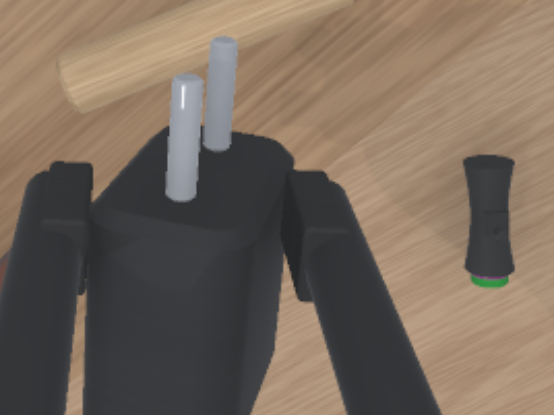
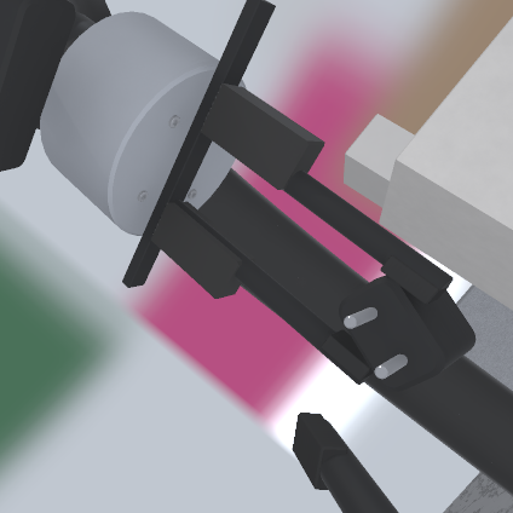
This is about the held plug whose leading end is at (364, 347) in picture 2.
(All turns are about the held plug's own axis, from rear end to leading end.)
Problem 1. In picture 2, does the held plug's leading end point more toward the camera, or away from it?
Toward
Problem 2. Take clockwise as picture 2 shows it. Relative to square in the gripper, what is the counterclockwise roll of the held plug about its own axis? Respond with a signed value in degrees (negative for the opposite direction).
-20
